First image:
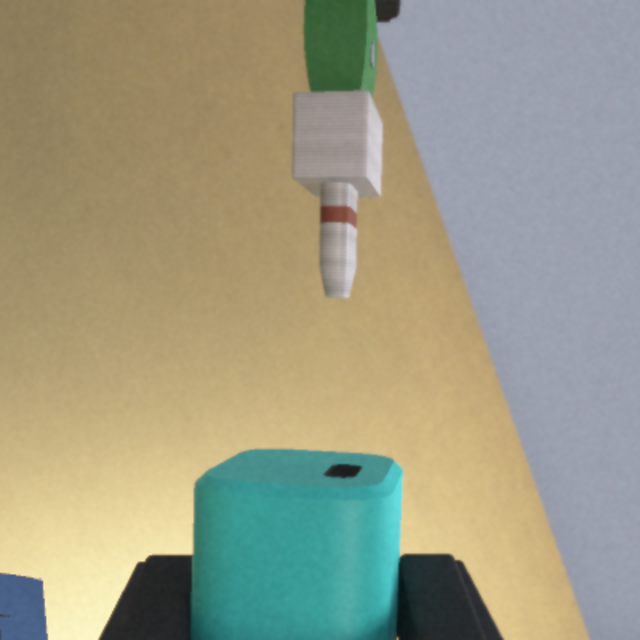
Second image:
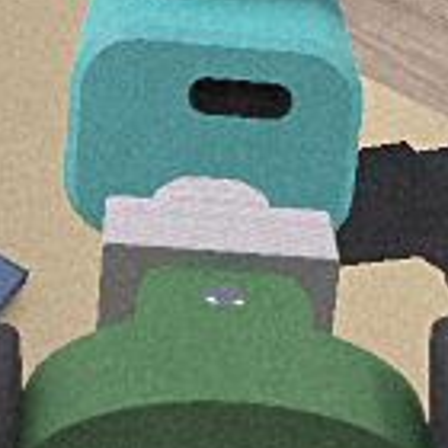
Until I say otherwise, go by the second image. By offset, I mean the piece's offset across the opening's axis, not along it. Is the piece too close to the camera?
No.
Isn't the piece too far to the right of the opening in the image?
No
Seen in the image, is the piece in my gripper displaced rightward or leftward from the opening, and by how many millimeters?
Leftward, 4.0 mm
